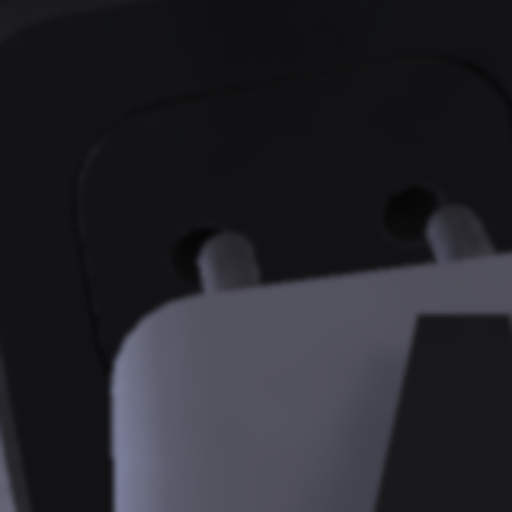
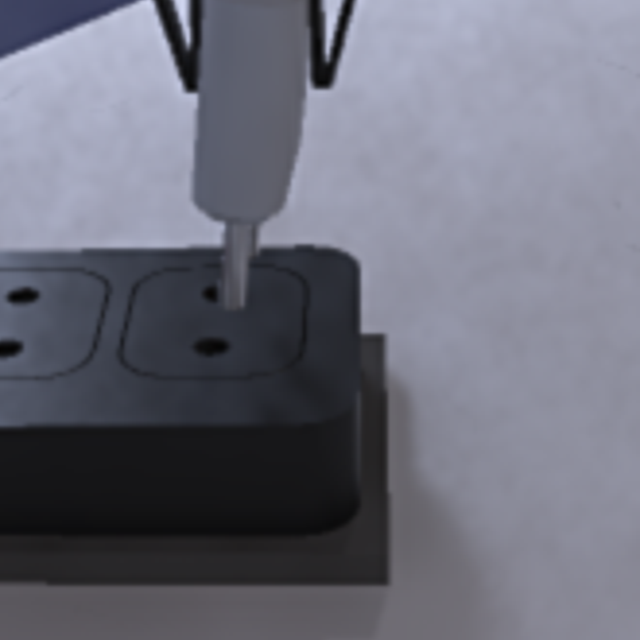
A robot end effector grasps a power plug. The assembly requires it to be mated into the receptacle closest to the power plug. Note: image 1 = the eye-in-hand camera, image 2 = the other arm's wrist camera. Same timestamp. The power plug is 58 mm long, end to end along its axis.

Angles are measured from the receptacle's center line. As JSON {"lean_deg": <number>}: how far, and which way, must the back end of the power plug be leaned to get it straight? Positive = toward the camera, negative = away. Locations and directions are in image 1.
{"lean_deg": -6.7}
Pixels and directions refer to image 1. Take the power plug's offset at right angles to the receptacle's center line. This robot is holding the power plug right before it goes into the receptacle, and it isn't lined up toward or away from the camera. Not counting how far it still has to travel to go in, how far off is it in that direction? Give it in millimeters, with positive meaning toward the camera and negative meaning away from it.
+4 mm
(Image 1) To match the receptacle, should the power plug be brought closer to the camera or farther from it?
Farther
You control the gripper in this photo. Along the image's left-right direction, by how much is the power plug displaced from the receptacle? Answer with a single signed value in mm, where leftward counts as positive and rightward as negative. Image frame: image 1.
-2 mm
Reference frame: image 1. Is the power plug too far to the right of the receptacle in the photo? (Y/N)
Y
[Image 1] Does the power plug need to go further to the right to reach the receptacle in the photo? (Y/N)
N
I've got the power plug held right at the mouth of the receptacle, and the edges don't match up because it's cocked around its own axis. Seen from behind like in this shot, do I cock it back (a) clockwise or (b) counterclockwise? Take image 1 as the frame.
b
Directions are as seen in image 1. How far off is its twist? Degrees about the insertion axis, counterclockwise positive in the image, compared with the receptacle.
-4.2
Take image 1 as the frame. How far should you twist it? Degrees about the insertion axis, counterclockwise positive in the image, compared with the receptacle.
+4.2
